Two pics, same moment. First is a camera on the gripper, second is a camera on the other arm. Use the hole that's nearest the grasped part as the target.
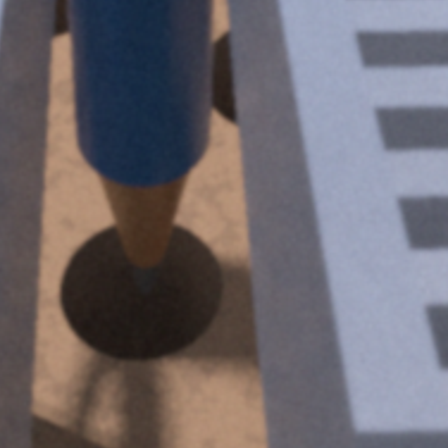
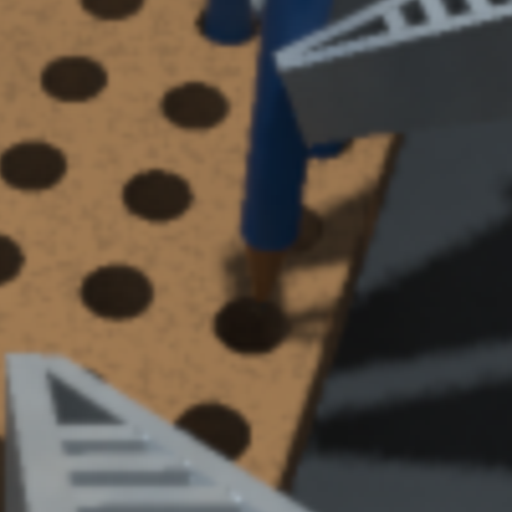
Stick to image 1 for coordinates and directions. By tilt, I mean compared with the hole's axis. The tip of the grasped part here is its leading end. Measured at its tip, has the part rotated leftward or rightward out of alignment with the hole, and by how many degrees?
Leftward, 3°
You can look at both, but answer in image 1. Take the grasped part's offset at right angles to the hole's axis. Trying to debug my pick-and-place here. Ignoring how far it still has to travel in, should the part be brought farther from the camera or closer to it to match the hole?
Farther
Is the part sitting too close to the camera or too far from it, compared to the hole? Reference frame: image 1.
Too close
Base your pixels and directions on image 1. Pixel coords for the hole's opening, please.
(141, 287)
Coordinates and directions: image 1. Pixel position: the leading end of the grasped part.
(145, 287)
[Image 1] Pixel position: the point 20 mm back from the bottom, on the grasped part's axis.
(143, 150)
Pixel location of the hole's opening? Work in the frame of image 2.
(250, 326)
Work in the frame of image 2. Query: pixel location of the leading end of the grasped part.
(258, 315)
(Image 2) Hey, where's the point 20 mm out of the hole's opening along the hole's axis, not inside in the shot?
(260, 256)
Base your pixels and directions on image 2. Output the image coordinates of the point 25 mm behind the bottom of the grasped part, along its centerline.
(270, 220)
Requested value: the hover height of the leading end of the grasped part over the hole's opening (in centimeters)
0.21
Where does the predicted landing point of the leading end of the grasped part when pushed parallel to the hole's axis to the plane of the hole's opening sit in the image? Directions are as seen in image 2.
(257, 322)
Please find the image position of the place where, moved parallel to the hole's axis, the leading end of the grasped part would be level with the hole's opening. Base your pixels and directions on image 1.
(147, 301)
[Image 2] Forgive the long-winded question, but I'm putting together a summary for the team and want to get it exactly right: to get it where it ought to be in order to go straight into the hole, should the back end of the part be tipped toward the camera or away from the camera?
Toward
